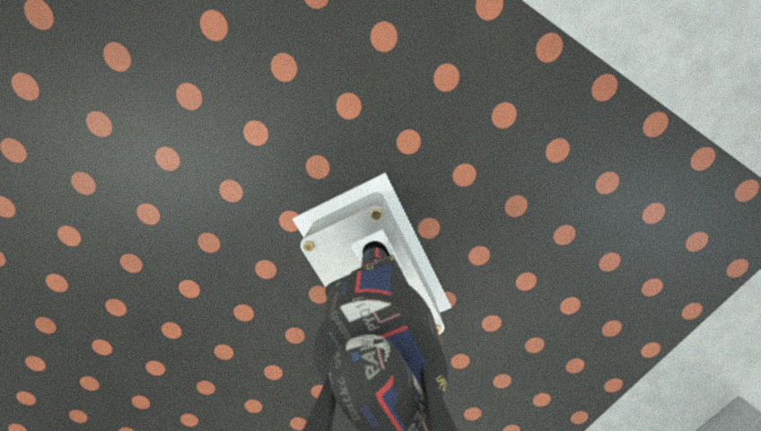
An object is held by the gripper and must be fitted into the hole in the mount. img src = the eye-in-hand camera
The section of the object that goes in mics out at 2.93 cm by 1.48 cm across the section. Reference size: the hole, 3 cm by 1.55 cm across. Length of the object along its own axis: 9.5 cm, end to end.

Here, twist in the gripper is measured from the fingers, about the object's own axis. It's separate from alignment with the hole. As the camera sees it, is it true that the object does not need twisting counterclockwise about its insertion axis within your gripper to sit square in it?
Yes
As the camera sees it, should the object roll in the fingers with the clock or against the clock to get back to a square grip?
with the clock
